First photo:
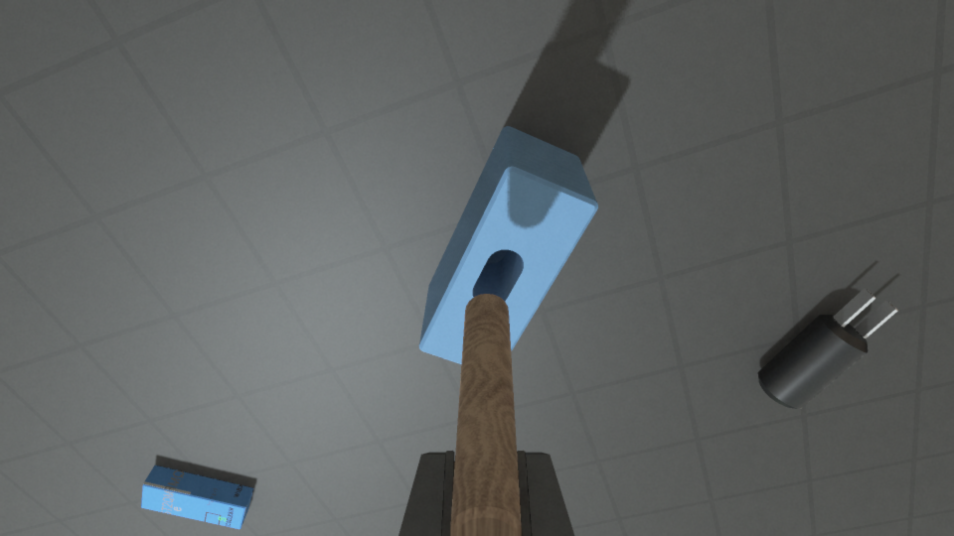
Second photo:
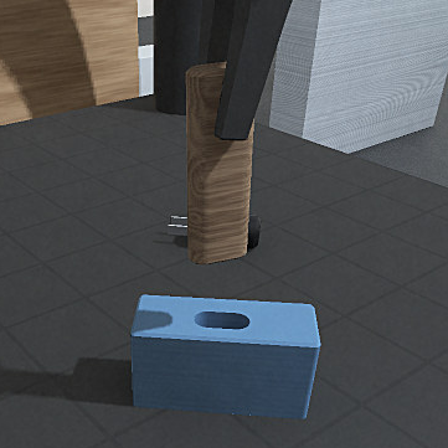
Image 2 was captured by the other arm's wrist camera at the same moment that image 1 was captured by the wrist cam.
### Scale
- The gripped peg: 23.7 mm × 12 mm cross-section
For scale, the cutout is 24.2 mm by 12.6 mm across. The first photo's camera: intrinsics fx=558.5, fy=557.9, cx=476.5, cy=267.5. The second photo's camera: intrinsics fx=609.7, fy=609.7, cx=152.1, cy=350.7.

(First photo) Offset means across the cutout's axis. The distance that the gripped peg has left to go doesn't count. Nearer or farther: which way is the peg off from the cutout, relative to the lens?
Nearer

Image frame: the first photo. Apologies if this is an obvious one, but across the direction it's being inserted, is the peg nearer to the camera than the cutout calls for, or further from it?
nearer

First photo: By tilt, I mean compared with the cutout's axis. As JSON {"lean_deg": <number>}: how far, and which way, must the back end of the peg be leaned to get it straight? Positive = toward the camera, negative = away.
{"lean_deg": -2}

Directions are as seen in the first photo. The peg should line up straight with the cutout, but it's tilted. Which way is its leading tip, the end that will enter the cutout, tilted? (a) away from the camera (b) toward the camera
a

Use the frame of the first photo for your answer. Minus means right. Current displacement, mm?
3.6 mm

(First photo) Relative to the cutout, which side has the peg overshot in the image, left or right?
Left

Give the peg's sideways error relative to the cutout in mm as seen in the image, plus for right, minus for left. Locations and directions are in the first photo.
-3.6 mm

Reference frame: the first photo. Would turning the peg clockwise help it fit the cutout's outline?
Yes.
